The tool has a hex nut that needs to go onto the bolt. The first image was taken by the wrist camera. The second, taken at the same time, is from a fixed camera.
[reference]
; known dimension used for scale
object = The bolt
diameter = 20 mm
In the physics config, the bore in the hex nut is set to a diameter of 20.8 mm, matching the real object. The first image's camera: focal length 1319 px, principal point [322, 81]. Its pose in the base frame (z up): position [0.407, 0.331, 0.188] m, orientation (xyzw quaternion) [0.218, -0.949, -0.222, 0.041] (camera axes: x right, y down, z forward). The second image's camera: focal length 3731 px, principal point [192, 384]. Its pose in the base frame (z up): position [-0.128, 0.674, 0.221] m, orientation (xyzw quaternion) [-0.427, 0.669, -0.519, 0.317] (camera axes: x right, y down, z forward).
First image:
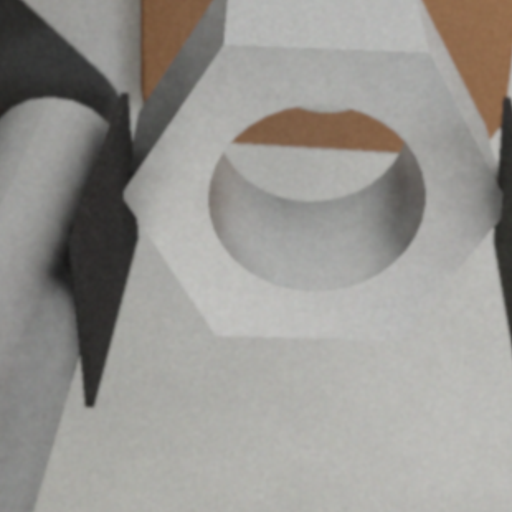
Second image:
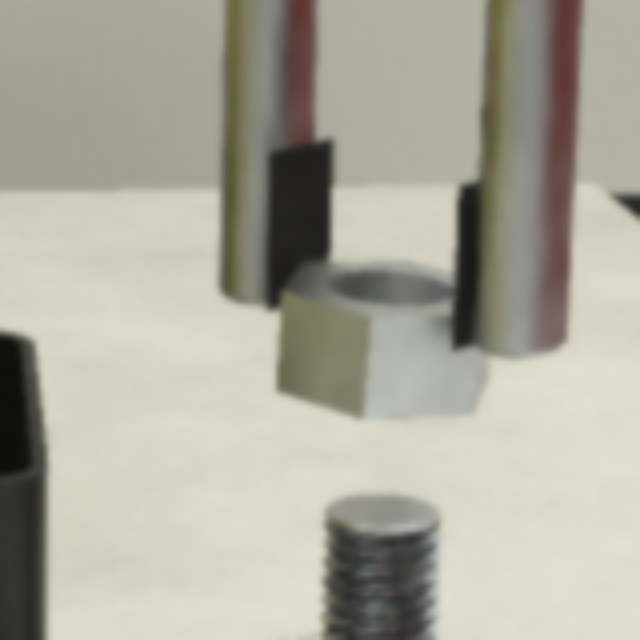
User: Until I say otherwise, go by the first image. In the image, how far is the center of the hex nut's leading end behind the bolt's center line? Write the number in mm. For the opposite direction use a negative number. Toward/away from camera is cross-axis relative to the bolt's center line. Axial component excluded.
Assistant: -0.4
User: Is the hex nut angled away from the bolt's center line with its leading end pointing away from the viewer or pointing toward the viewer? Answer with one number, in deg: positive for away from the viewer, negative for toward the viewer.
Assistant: 0
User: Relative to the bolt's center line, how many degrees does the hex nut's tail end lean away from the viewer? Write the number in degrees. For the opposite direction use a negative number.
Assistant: 0
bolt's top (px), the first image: [326, 43]
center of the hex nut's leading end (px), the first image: [312, 118]
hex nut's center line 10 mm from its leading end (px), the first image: [315, 164]
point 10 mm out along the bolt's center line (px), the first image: [325, 80]
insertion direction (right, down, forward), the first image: [0.02, -0.44, 0.90]
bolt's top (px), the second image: [382, 509]
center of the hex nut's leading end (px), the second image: [382, 389]
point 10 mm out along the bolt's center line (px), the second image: [384, 450]
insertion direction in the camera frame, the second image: [-0.02, 0.97, 0.26]
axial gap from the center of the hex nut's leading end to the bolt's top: 20.1 mm
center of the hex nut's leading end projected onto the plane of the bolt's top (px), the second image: [378, 507]
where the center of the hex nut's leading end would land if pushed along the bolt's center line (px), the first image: [317, 40]
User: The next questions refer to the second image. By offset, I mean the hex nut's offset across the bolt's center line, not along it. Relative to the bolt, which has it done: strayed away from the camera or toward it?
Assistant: away
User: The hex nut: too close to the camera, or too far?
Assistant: Too far
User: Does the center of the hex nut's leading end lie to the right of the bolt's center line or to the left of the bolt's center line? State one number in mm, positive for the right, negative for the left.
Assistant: -0.7
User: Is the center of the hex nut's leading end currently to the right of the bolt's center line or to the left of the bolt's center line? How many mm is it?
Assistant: left, 0.7 mm
